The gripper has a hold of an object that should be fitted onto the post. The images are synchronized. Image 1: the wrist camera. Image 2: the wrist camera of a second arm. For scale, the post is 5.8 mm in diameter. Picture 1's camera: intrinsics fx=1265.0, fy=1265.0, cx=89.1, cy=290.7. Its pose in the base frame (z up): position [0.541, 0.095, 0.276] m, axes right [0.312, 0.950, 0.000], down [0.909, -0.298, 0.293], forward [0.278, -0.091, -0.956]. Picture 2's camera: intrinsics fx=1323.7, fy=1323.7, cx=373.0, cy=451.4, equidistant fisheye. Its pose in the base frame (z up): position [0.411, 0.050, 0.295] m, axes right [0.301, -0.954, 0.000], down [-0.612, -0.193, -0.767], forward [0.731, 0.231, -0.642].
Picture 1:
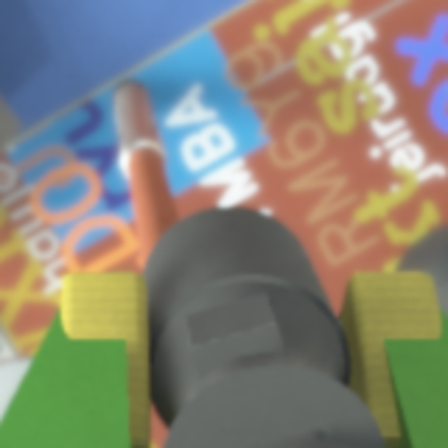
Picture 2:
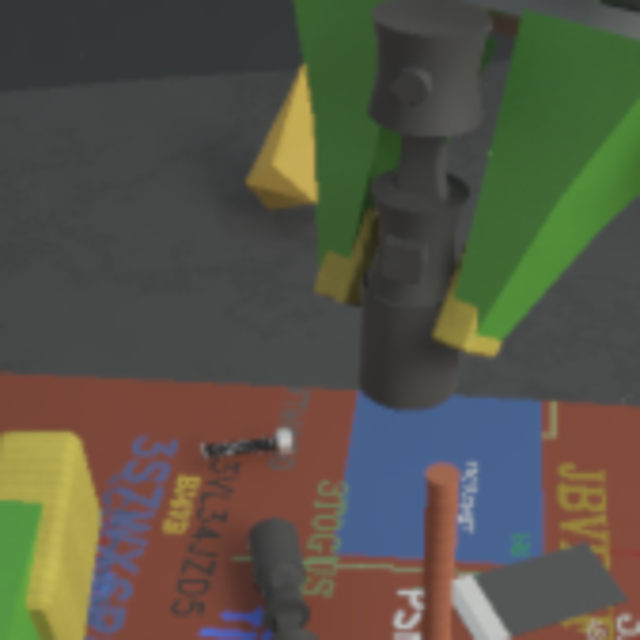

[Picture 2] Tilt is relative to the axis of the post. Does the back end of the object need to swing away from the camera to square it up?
No
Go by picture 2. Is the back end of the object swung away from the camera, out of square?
Yes
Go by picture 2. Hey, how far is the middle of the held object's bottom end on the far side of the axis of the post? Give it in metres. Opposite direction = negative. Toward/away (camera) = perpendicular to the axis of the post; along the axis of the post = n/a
-0.003
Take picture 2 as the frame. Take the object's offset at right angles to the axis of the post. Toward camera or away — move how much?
3 mm away from the camera.
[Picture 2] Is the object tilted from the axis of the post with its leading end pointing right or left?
left
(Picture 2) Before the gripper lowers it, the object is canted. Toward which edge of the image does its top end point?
Right
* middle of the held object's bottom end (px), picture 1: (227, 287)
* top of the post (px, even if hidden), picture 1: (171, 286)
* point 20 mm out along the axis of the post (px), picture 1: (184, 347)
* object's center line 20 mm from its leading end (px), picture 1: (248, 375)
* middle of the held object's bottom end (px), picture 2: (406, 383)
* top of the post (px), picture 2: (442, 473)
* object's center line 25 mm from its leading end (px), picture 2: (415, 250)
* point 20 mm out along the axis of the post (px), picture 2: (446, 382)
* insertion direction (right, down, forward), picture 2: [0.00, 0.77, 0.64]
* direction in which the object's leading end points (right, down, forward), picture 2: [-0.04, 0.78, 0.62]
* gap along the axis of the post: 0.022 m
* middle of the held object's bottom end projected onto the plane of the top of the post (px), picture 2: (404, 485)
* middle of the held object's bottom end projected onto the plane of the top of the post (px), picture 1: (205, 228)
